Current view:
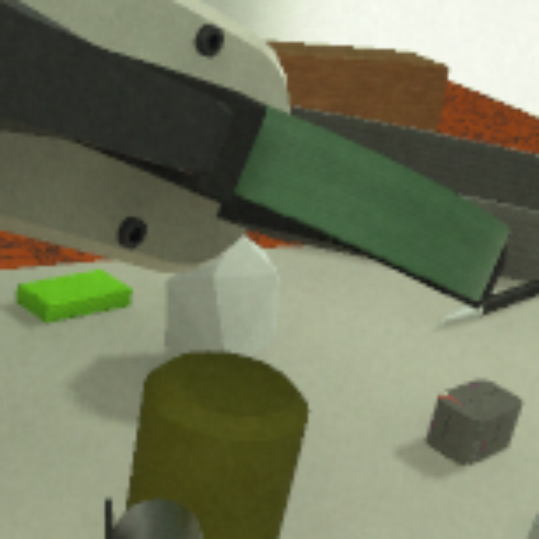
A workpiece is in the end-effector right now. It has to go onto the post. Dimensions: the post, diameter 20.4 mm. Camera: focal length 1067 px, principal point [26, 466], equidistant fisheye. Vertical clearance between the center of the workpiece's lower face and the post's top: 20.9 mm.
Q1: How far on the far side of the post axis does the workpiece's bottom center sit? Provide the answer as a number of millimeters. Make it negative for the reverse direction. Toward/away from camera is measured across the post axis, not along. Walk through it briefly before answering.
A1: Bottom at [269, 206], post at [229, 382]
Gap along the axis ≈ 20.9 mm
Pushed straight on, it lands at [241, 364]
Its miss has a component of 19.6 px away from the camera
Scale that way ≈ 3.62 px/mm
Offset = 19.6 / 3.62 = 5.4 mm
Final answer: 5.4
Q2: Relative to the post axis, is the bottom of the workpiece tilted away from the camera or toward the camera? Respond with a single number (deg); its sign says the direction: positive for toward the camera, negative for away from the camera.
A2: 17
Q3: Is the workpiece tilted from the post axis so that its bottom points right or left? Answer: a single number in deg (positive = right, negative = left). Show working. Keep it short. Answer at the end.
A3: Bottom at [269, 206]
10 mm back along its center line: [301, 127]
If it were straight, that would be at [282, 124]
The difference has a component of 19.6 px right
At about 8.72 px/mm, that's 19.6 / 8.72 = 2.2 mm
Its top leans asin(2.2 / 10) = 13° that way, so its bottom points left
Final answer: -13
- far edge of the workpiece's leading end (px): [257, 199]
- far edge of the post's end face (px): [235, 353]
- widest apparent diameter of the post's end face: 135 px
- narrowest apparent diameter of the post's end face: 61 px
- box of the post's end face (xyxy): [162, 350, 295, 416]
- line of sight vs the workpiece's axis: 89°
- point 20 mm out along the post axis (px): [257, 226]
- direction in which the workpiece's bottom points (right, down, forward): [-0.35, 0.88, 0.32]
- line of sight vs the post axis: 63°
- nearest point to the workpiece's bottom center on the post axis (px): [258, 218]
